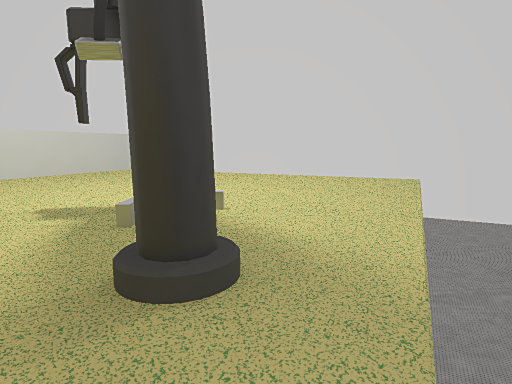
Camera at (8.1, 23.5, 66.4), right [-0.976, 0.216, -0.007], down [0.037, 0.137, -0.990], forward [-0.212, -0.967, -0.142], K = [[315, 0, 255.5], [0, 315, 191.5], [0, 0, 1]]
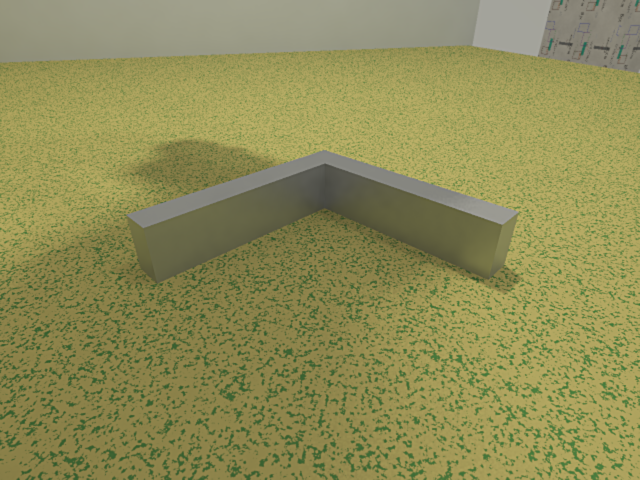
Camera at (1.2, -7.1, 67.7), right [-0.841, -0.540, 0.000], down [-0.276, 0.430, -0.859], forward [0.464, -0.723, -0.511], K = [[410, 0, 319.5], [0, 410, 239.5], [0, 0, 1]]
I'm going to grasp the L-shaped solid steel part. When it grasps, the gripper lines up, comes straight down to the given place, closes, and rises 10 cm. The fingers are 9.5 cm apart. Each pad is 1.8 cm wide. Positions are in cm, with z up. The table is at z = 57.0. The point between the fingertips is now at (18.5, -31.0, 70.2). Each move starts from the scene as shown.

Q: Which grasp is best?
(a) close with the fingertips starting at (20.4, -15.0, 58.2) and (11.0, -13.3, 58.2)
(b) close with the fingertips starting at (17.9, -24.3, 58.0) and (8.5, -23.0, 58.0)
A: (b)
